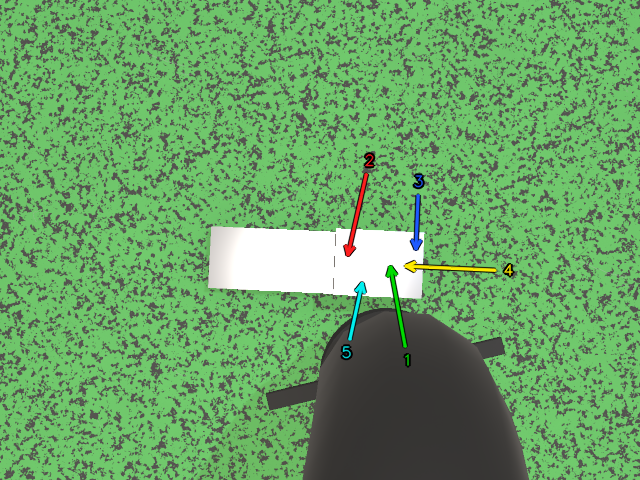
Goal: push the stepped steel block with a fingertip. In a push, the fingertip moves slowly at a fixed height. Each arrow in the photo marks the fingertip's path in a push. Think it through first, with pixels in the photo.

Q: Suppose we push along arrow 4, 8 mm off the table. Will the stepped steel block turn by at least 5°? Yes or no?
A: Center of mass: (345, 263)
Path: (494, 270) to (406, 266)
The line of the push goes through the center of mass.
That leaves almost no lever to turn it.
Answer: No
